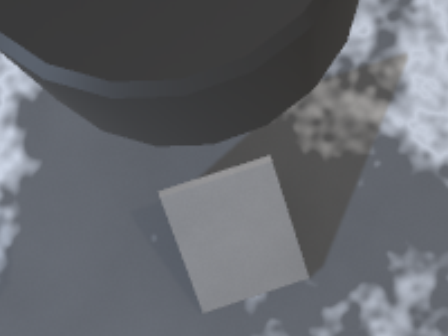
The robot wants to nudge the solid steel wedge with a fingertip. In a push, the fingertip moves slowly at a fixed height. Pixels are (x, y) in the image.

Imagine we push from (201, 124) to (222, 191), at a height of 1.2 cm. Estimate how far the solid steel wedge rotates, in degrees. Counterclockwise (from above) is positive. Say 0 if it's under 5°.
0
